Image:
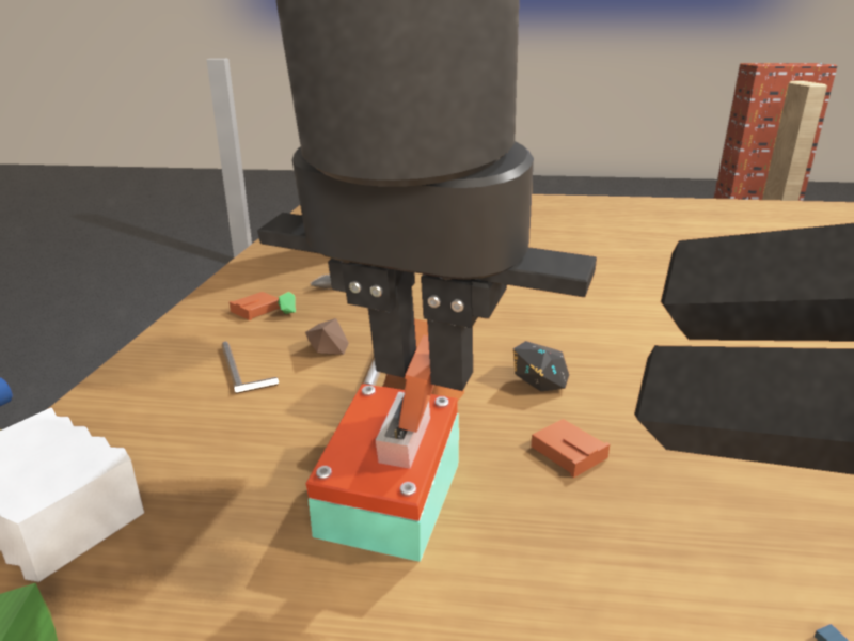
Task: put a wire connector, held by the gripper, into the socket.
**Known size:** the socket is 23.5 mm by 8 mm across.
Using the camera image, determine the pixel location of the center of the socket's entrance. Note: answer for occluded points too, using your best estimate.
[403, 417]
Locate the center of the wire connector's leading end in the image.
[415, 410]
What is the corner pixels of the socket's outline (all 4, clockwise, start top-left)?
[402, 396], [421, 399], [403, 440], [383, 436]
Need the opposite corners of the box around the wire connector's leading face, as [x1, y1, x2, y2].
[398, 389, 431, 433]
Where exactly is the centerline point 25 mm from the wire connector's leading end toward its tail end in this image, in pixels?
[423, 363]
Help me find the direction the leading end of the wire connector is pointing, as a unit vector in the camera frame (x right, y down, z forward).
[-0.14, 0.79, 0.60]
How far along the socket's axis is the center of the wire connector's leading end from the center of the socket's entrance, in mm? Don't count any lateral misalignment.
0.9 mm
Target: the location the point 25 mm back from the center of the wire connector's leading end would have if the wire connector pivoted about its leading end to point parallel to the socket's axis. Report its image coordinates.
[411, 361]
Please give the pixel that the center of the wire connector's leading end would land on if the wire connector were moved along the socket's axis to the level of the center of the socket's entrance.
[415, 412]
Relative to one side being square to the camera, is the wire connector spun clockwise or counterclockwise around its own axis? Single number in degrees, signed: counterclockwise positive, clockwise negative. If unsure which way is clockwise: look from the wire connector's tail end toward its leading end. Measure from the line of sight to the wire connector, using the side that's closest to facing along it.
-8.2
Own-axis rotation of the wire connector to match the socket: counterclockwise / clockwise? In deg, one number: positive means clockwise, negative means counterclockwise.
1.4
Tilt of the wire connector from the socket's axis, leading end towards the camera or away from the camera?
away
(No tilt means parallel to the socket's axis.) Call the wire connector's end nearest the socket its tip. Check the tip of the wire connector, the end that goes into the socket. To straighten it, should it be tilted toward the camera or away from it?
Toward the camera
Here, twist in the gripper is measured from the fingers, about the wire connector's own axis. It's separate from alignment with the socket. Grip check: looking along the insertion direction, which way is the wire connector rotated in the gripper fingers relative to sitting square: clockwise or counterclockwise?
Counterclockwise
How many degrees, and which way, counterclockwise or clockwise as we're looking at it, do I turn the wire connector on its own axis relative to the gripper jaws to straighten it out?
8.3 degrees clockwise
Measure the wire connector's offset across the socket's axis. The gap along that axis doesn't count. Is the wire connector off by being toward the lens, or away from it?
Away from the lens, 2.4 mm.
